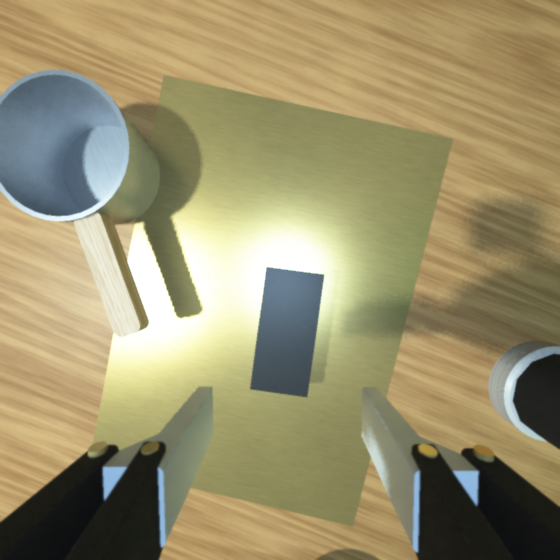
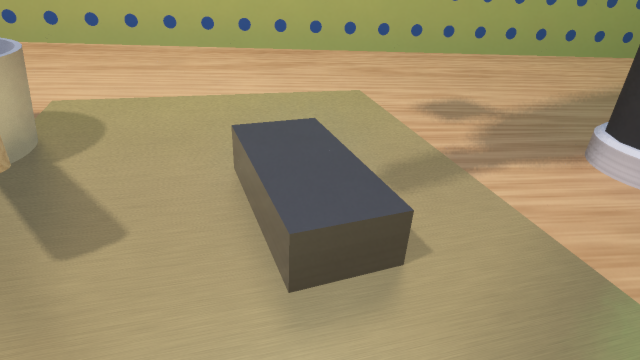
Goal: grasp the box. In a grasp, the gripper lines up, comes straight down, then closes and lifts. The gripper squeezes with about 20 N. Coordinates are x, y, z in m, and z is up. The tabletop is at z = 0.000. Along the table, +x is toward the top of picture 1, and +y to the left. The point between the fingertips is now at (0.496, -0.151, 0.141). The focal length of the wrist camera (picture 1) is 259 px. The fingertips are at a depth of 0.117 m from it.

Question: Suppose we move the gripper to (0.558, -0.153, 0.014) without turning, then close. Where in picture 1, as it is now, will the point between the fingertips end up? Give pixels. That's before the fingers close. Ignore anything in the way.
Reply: (289, 269)

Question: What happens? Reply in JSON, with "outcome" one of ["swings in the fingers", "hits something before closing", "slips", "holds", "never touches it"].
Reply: {"outcome": "holds"}

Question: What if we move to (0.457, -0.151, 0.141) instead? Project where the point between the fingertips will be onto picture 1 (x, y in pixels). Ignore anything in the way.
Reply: (286, 494)

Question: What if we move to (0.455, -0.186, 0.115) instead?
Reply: (349, 458)

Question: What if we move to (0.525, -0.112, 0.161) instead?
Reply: (181, 365)

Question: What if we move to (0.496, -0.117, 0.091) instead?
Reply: (234, 367)
